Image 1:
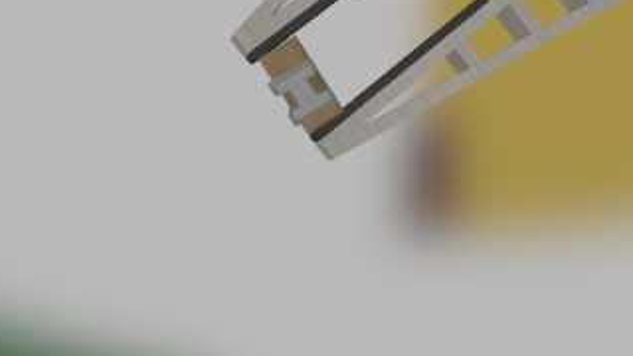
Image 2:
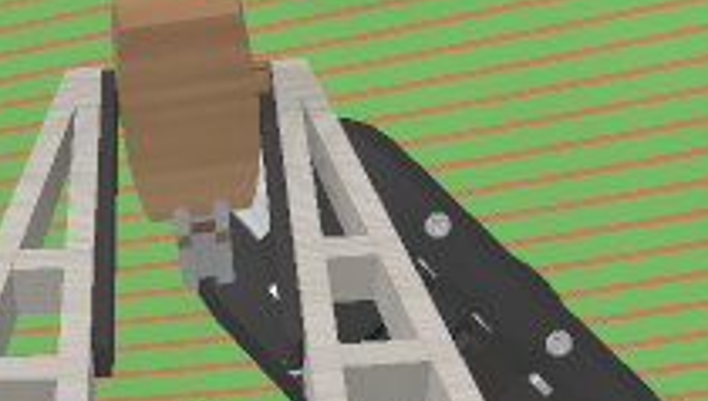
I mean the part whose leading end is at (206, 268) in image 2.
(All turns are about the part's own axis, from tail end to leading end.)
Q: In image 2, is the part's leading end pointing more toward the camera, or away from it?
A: Away

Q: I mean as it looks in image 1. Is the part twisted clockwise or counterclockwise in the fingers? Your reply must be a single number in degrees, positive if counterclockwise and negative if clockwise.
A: -6
